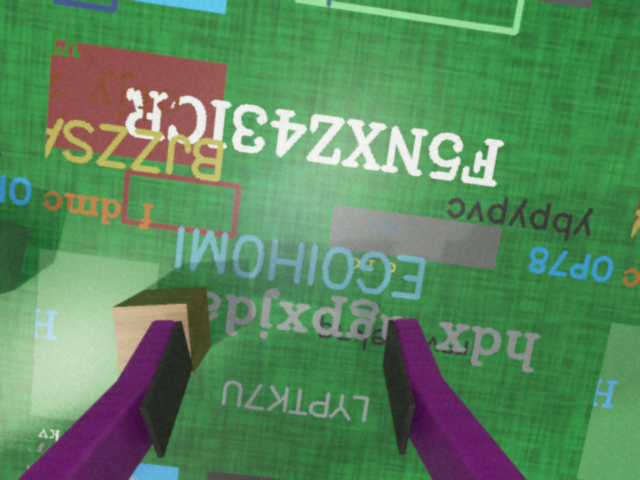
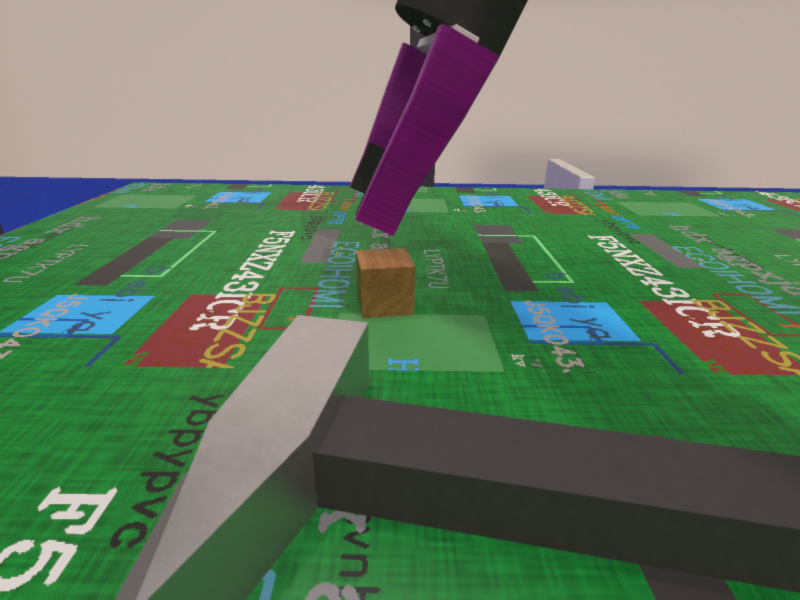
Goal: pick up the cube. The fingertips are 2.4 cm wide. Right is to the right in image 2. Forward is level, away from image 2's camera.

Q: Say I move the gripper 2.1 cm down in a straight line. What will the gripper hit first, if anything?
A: The cube
